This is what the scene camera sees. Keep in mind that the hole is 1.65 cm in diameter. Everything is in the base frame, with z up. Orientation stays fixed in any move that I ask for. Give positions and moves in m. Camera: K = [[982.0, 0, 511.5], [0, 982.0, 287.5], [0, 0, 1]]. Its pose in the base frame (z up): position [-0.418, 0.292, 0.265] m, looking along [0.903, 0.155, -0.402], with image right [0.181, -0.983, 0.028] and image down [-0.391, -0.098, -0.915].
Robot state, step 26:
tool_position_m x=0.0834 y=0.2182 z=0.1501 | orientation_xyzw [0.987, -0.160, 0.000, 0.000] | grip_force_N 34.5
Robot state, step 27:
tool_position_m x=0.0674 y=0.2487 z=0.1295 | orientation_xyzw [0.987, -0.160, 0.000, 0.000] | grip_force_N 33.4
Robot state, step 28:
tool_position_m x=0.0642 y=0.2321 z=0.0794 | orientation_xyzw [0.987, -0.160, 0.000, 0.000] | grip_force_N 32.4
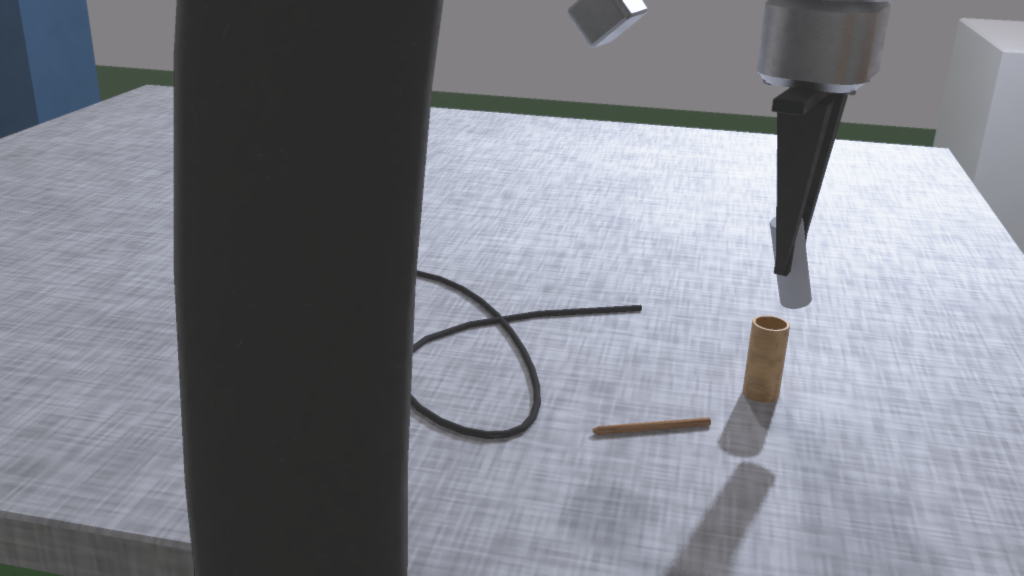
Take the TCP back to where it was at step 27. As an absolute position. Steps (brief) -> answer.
Now at x=0.0642 y=0.2321 z=0.0794
Move by x=0.0032 y=0.0166 z=0.0501
x: 0.0642 + 0.0032 = 0.0674
y: 0.2321 + 0.0166 = 0.2487
z: 0.0794 + 0.0501 = 0.1295
So: x=0.0674 y=0.2487 z=0.1295
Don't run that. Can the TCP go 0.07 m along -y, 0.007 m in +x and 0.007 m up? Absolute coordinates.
x=0.0712 y=0.1621 z=0.0864
